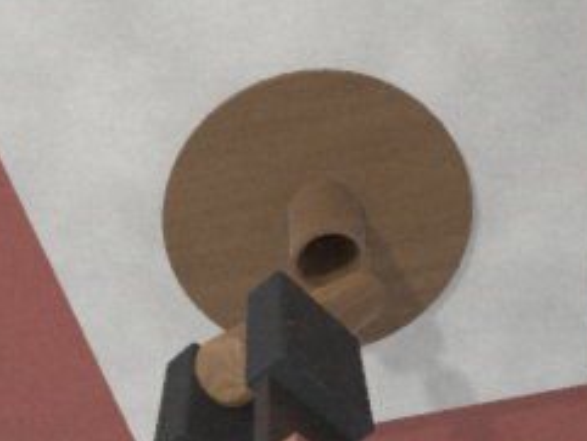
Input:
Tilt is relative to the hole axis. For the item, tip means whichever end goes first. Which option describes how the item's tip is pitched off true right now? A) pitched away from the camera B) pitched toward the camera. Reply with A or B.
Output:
A

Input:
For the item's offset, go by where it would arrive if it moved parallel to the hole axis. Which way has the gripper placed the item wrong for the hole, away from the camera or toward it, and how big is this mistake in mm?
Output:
Away from the camera, 10.1 mm.

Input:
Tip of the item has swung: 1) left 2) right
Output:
2

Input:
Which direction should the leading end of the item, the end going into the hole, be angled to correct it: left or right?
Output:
left

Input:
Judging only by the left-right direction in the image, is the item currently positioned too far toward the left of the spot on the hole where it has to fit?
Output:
No

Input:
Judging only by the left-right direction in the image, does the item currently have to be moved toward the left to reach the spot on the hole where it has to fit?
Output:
Yes
